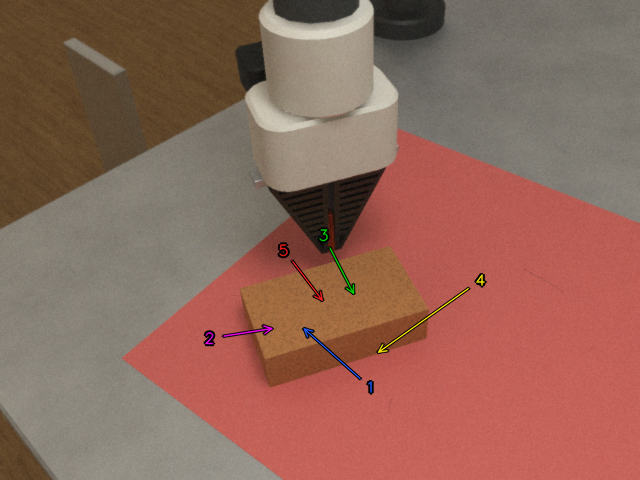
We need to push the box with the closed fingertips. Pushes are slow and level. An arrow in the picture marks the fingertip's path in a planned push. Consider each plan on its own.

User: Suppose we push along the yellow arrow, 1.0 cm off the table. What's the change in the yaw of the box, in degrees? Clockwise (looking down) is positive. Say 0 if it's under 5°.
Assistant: 31

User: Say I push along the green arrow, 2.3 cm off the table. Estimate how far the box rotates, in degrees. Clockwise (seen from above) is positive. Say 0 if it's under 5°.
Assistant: 13

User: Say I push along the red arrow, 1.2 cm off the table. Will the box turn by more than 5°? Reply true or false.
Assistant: false
